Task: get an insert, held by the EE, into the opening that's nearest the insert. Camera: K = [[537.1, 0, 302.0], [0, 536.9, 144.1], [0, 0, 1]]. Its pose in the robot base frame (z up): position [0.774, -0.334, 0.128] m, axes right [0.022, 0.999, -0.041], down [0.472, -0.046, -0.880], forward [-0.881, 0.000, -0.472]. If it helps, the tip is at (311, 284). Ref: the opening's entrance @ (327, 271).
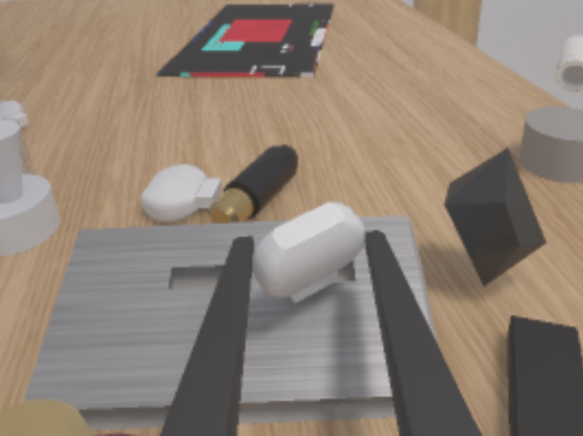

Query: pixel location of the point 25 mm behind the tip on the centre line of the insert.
(308, 234)

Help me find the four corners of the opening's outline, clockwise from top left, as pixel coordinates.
(300, 261), (353, 259), (355, 281), (301, 283)

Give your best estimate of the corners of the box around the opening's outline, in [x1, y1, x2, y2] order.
[300, 259, 355, 283]

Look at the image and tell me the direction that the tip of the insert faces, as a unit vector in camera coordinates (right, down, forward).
[0.03, 0.70, 0.71]

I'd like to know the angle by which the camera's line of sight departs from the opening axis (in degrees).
31°

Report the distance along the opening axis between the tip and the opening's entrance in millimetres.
2.5 mm

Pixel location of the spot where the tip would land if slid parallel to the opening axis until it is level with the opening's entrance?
(311, 289)

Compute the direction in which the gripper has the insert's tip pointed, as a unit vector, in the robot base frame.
[-0.29, 0.00, -0.96]

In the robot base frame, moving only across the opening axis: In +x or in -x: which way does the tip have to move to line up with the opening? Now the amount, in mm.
-x, 5.4 mm

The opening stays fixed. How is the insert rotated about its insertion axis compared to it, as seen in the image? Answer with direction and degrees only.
counterclockwise 29 degrees

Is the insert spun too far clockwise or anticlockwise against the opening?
anticlockwise

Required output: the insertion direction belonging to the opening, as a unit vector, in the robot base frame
[-0.29, 0.00, -0.96]

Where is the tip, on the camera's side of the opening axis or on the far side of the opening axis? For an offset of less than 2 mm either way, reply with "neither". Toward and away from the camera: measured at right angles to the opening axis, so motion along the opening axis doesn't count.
camera's side

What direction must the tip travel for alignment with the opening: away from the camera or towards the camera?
away

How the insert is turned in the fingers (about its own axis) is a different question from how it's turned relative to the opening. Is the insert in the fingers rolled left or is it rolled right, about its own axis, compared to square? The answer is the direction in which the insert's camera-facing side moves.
right

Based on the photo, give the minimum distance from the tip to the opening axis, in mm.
7.7 mm
